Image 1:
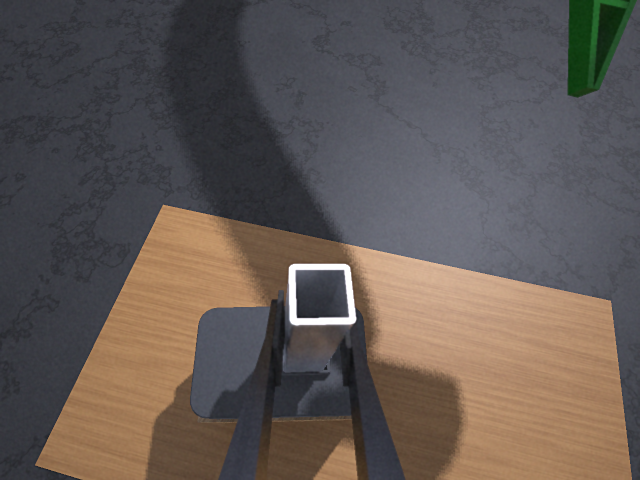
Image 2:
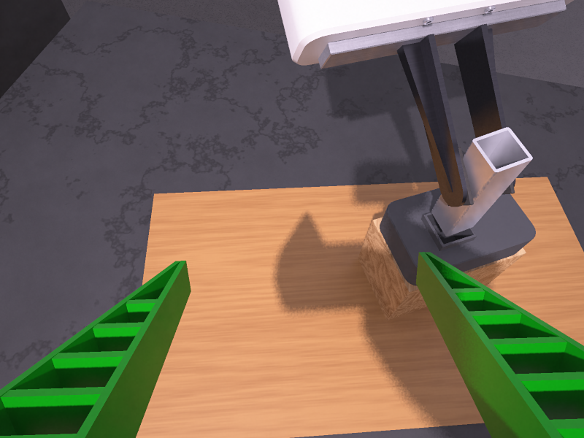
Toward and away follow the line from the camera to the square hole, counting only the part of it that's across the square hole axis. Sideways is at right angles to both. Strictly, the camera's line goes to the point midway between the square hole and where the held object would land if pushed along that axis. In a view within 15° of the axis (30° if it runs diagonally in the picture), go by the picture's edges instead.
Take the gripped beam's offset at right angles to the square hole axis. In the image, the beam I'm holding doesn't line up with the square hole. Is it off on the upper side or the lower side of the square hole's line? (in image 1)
lower
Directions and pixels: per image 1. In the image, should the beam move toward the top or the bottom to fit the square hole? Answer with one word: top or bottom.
top
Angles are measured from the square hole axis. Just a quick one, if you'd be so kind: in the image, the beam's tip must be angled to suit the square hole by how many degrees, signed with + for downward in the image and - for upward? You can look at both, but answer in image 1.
-4°
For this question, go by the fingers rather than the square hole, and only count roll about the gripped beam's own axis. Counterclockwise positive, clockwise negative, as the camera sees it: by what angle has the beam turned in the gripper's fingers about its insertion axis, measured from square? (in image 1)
3°
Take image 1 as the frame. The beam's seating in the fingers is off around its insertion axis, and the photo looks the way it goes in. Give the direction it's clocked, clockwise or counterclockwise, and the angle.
counterclockwise, 3°
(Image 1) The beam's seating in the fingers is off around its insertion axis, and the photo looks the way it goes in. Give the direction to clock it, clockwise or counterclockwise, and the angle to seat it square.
clockwise, 3°
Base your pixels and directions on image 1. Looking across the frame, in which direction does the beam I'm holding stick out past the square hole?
To the left.
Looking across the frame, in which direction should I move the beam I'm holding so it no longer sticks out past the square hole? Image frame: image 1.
To the right.
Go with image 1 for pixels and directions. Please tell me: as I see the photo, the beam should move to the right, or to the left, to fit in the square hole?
To the right
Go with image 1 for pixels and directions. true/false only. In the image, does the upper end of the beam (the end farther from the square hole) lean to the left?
false
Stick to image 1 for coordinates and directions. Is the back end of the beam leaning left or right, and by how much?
Right, 6°
